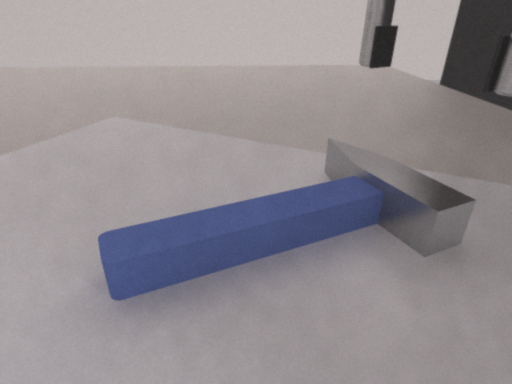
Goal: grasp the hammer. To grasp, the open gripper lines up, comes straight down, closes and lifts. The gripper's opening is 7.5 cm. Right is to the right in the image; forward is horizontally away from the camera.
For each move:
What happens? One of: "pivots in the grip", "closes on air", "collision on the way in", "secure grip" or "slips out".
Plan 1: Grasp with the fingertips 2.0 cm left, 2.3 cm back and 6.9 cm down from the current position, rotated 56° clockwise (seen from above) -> secure grip
